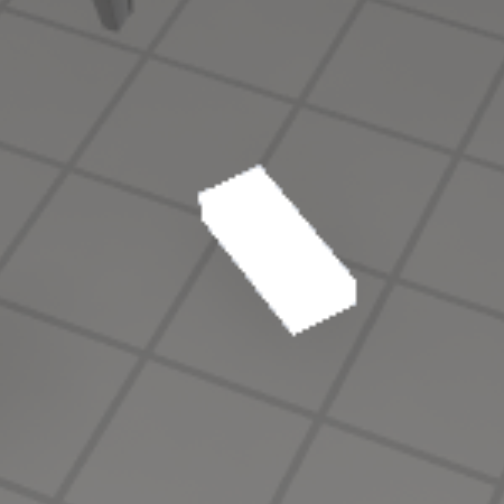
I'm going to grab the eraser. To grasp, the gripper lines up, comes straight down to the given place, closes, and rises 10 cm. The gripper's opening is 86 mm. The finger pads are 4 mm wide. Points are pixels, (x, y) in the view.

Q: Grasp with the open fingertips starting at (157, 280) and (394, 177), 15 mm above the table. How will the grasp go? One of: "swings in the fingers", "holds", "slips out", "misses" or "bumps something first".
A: misses
